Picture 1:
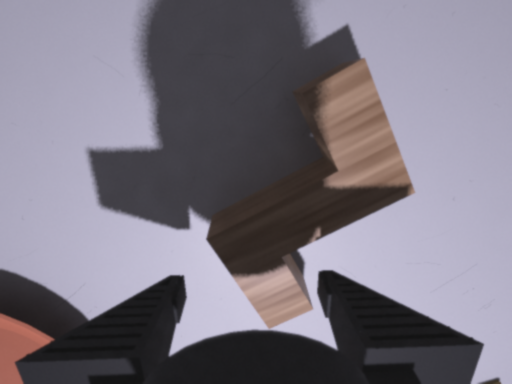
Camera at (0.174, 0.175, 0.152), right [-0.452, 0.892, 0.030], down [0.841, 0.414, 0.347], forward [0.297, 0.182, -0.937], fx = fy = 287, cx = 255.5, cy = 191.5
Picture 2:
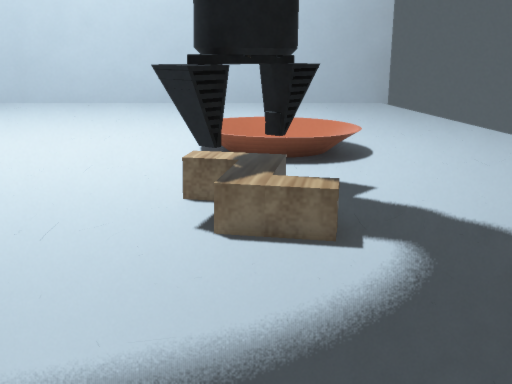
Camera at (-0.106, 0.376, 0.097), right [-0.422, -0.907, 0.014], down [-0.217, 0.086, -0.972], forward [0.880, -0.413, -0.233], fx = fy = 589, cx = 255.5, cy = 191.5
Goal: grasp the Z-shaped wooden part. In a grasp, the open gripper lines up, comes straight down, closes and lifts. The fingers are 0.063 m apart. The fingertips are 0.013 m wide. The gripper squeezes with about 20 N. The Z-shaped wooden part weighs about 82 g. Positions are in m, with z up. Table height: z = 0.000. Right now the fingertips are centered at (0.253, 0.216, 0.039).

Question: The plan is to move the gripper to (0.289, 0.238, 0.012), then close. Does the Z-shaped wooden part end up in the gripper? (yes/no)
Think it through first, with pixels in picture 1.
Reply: Open fingertips: (204, 313) and (306, 310)
Their height above the table: 0.012 m
Way in: clear.
The fingers overlap it by 0.017 m from their tips.
They only catch its edge, so the first finger pushes it aside.
Answer: no
